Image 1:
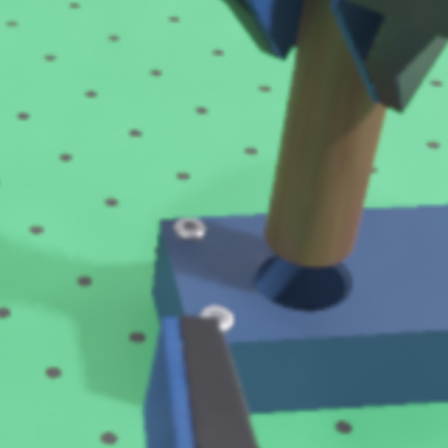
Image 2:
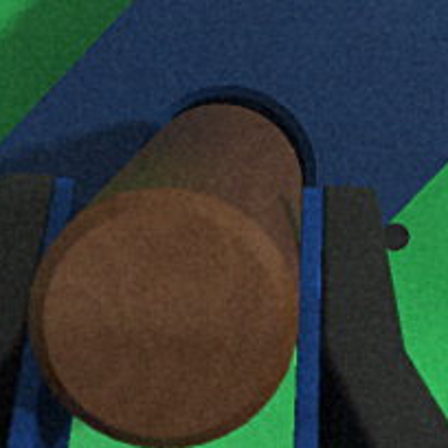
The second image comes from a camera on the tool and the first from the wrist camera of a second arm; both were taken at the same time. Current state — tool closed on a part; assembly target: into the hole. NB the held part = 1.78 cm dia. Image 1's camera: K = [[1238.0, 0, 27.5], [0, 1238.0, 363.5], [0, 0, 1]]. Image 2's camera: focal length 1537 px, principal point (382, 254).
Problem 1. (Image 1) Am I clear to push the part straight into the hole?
Yes. It's lined up and straight, so slide it straight in.
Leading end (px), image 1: (308, 241)
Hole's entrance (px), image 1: (301, 277)
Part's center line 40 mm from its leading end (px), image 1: (345, 64)
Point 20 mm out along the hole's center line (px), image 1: (318, 197)
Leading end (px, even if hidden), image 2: (221, 184)
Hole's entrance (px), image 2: (227, 174)
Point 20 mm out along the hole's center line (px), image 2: (217, 196)
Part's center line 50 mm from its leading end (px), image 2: (186, 268)
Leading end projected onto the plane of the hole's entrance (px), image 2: (225, 174)
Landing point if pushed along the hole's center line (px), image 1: (300, 276)
